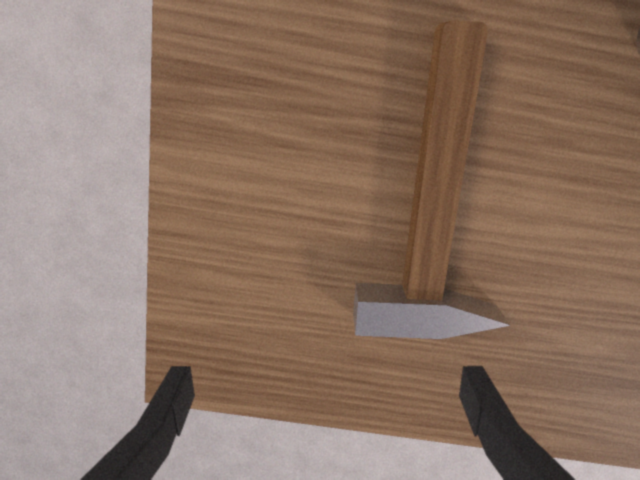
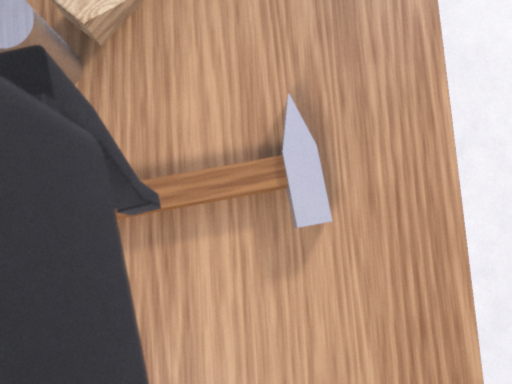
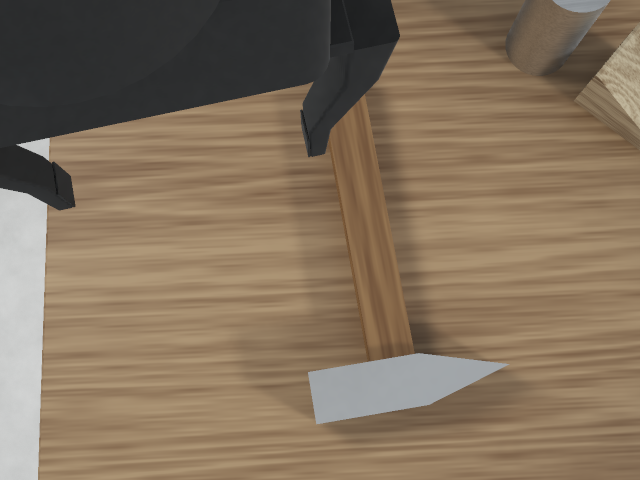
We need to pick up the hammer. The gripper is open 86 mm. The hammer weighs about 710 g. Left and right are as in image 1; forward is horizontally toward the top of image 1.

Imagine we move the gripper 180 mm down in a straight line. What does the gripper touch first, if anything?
Nothing
